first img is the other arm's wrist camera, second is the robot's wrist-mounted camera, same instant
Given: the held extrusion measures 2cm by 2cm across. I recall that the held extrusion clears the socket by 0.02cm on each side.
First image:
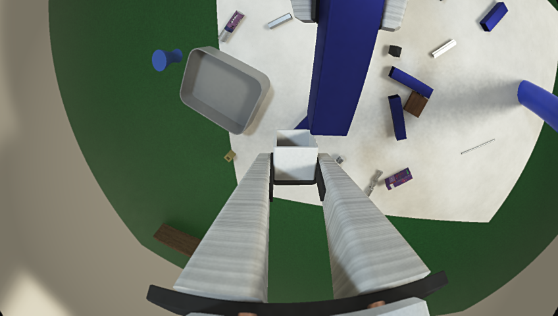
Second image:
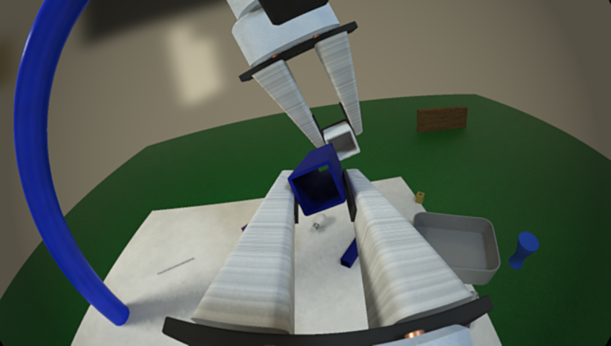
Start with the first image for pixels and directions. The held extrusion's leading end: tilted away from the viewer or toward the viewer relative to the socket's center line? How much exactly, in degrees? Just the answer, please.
19 degrees away
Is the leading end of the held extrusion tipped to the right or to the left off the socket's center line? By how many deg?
4 degrees left
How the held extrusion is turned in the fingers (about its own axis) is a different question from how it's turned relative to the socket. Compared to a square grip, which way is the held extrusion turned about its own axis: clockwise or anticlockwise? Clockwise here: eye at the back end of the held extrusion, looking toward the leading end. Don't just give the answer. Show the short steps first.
Across its leading end, its midline runs from (308, 121) to (343, 123)
Square in the fingers, that would run from (309, 117) to (343, 128)
So it's rolled about 23° anticlockwise
=> Anticlockwise
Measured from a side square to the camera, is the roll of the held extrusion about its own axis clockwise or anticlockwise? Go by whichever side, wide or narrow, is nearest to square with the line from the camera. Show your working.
Across its leading end, its midline runs from (308, 121) to (343, 123)
Square to the camera, that would run from (308, 118) to (344, 127)
So it's rolled about 18° anticlockwise
=> Anticlockwise
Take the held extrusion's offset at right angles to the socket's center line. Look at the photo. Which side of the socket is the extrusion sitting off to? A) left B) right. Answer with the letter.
B
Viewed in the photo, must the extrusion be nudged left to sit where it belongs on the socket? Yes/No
Yes
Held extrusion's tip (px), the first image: (326, 122)
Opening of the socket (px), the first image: (294, 137)
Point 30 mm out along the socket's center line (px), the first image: (296, 84)
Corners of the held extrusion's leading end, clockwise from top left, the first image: (306, 110), (340, 112), (347, 136), (310, 135)
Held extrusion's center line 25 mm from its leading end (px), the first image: (335, 83)
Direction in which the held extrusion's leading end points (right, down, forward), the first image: [-0.01, 0.63, 0.78]
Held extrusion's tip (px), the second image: (325, 158)
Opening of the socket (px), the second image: (343, 146)
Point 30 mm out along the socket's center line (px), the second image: (350, 163)
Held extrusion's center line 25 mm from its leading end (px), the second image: (323, 164)
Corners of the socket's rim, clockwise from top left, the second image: (327, 140), (350, 130), (358, 151), (336, 160)
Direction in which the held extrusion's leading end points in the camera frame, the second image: [0.14, -0.22, 0.97]
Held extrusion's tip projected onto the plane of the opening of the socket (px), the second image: (323, 153)
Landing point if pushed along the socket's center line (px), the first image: (324, 138)
